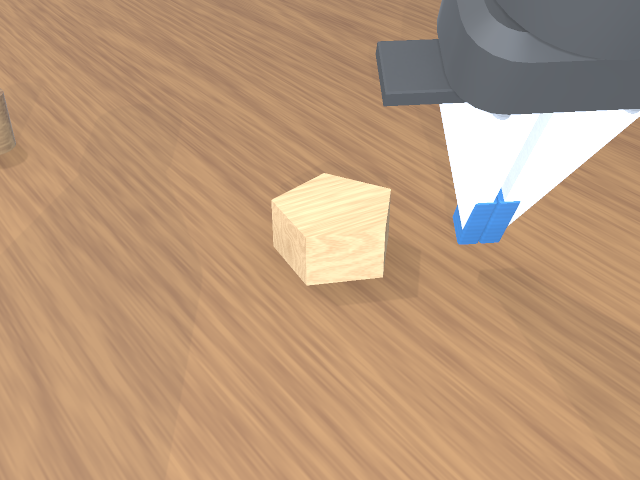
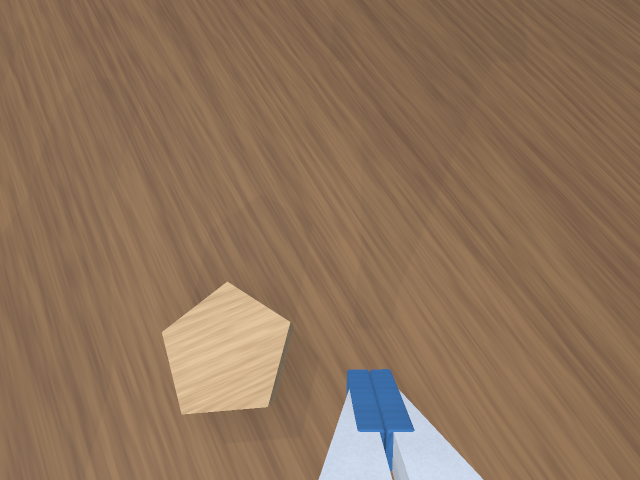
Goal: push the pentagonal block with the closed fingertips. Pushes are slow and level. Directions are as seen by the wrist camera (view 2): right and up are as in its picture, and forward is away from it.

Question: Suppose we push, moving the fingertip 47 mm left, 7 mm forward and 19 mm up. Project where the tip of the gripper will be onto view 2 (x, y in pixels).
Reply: (241, 327)

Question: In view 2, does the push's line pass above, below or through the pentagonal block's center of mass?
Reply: Above it

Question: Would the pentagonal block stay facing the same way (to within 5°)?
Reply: No
